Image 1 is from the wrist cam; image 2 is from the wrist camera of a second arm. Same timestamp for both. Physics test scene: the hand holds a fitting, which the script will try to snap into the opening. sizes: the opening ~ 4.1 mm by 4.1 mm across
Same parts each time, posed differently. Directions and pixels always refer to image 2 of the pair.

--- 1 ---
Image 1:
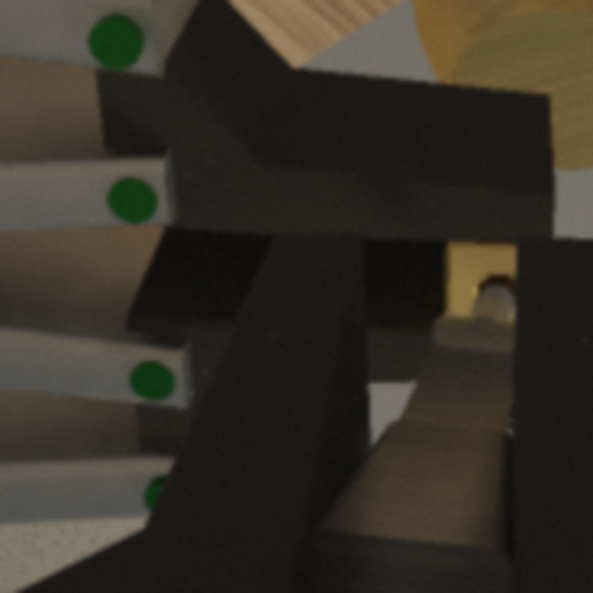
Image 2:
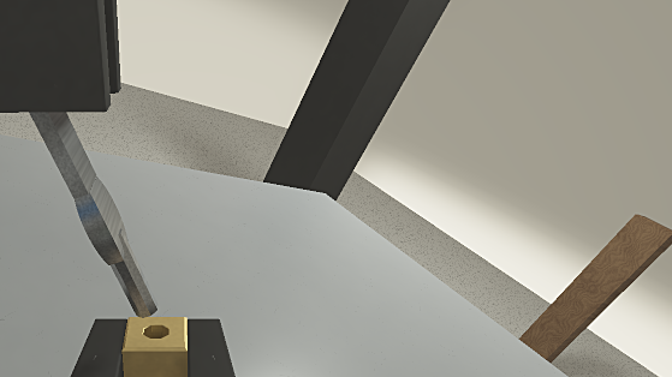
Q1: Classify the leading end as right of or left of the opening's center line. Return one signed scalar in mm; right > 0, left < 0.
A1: -1.2
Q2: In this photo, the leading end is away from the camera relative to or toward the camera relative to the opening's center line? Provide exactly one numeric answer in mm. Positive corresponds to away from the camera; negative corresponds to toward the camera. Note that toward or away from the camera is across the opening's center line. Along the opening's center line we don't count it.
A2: -0.2
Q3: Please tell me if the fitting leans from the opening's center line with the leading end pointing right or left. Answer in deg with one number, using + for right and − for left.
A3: 21
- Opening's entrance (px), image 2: [156, 331]

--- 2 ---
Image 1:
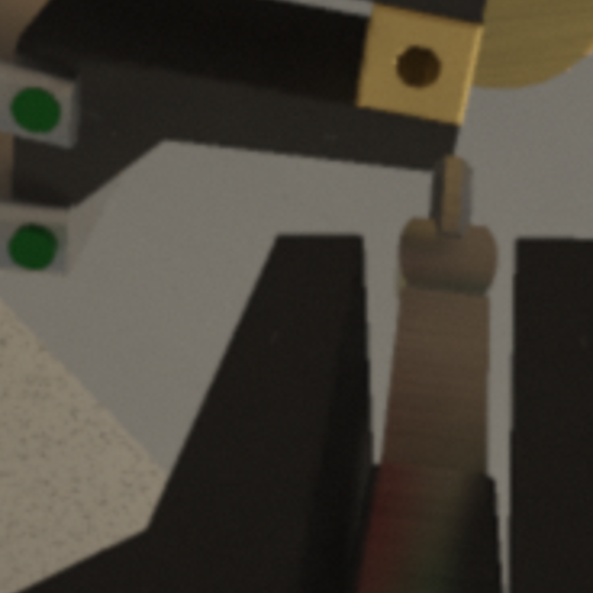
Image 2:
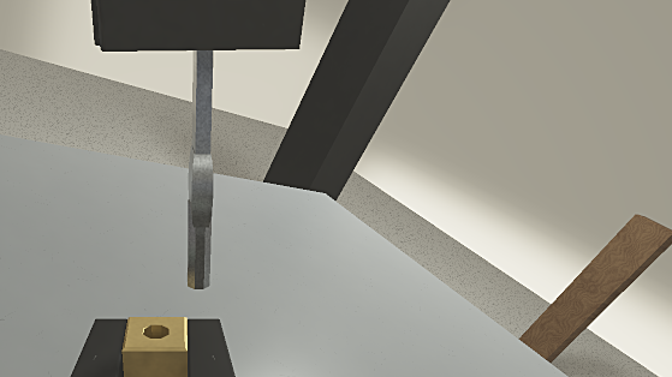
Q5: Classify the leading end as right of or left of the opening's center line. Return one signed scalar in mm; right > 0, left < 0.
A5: 6.9
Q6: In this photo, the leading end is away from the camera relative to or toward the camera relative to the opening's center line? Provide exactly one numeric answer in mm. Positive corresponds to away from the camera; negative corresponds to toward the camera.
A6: 4.6
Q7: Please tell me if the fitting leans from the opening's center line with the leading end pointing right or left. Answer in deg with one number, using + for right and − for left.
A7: 0
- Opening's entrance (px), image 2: [156, 331]

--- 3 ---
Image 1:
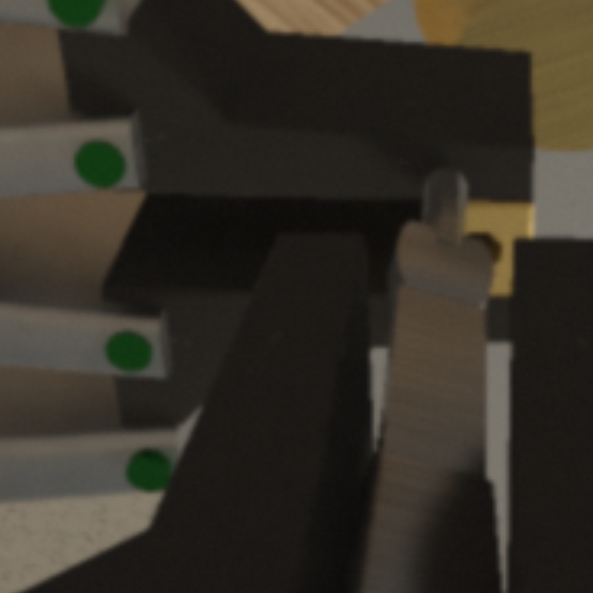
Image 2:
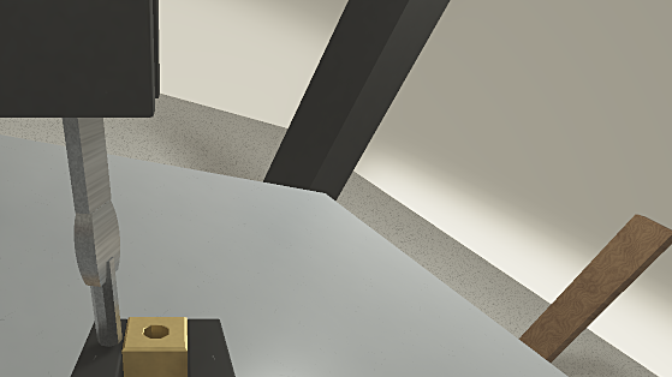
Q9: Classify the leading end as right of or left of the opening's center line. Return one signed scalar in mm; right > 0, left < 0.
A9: -7.3
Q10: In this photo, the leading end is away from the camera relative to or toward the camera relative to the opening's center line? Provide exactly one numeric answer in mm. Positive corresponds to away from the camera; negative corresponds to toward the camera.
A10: -2.2
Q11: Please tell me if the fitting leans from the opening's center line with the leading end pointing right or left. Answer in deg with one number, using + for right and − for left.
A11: 2
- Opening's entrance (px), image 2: [156, 331]
